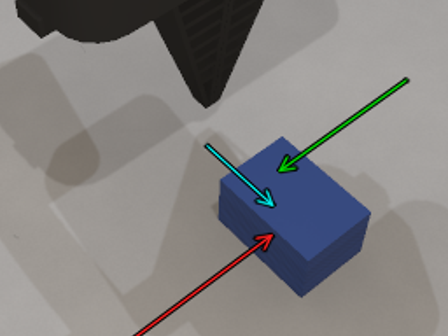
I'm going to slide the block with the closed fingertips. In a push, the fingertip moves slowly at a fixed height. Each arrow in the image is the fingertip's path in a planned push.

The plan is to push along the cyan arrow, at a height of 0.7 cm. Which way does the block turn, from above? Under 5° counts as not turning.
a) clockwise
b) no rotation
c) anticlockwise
b
